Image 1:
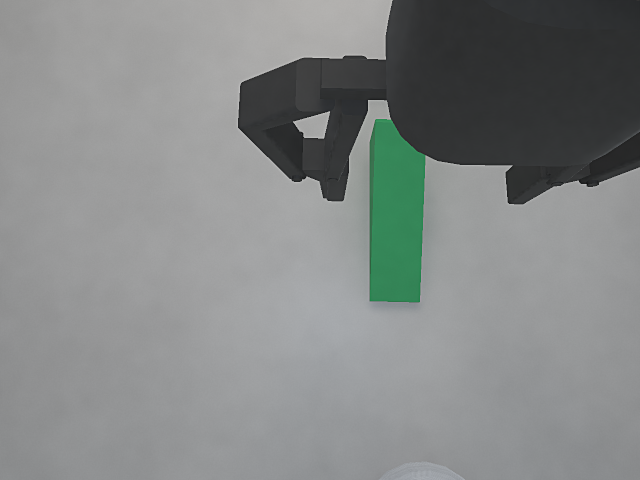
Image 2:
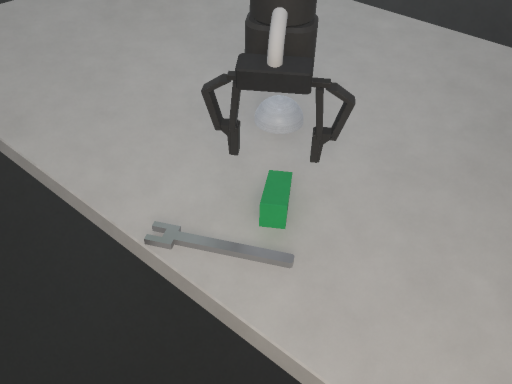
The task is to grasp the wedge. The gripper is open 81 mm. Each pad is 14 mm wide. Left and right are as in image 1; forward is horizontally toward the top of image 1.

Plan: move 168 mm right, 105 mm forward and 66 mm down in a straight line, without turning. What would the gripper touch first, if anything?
The wrench
